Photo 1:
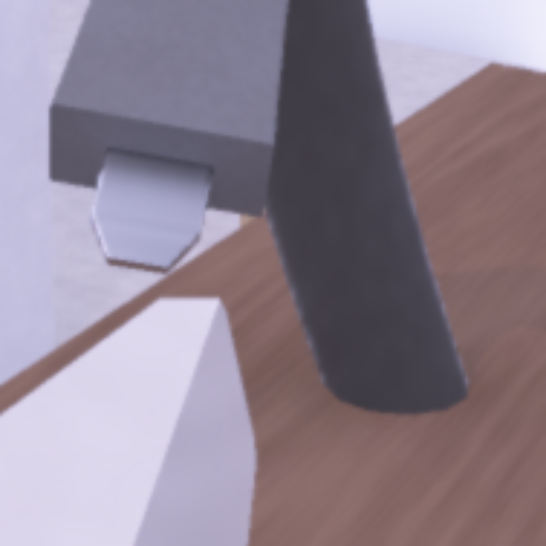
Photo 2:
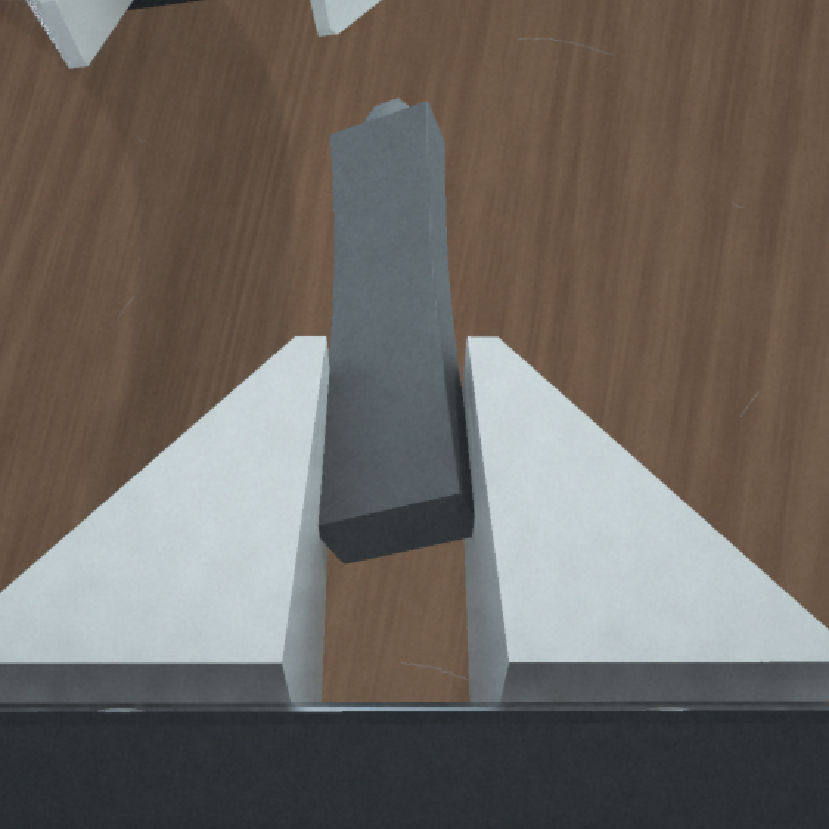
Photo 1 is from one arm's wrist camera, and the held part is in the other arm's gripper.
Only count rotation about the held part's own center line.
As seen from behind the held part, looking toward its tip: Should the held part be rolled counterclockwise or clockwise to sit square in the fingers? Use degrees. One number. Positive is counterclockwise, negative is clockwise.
-21

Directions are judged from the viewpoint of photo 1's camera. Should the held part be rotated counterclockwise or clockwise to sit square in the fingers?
Counterclockwise
